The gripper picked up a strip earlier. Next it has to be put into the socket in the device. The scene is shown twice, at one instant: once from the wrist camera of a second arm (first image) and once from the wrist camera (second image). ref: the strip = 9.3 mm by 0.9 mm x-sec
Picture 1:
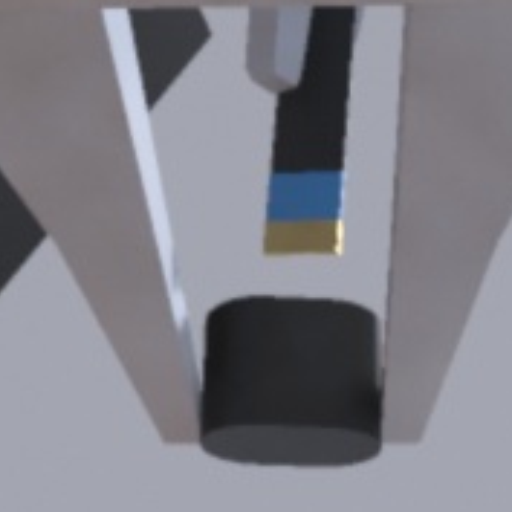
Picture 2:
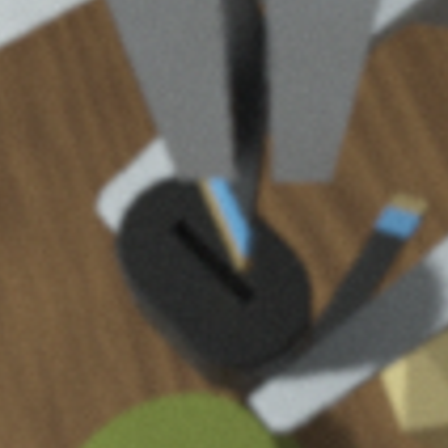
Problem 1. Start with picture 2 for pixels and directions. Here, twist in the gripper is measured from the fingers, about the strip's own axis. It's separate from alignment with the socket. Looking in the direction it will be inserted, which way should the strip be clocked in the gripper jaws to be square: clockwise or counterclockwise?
Clockwise

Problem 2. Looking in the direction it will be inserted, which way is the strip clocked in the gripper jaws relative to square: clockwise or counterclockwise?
Counterclockwise

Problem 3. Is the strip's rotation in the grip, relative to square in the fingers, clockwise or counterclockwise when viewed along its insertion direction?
Counterclockwise

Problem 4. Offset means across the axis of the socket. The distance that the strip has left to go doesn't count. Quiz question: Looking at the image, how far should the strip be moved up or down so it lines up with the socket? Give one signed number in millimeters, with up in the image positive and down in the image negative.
-1 mm

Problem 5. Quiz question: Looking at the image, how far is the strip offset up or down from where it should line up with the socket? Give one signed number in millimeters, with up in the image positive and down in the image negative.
+1 mm

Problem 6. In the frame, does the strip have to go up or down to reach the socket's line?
It has to go down in the frame.

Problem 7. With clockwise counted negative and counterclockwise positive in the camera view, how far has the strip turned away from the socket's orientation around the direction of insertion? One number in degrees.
-21°

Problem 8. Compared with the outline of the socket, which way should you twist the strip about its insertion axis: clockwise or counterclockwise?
Twist it counterclockwise.

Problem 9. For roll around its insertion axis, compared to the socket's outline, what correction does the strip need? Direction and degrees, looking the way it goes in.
Counterclockwise 21°

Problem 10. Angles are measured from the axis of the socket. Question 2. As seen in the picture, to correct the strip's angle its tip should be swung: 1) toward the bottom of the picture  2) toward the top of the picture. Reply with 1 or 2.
2

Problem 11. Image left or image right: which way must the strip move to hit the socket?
Image left

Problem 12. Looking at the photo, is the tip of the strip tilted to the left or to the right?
To the left.

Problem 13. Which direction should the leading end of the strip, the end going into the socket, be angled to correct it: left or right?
right
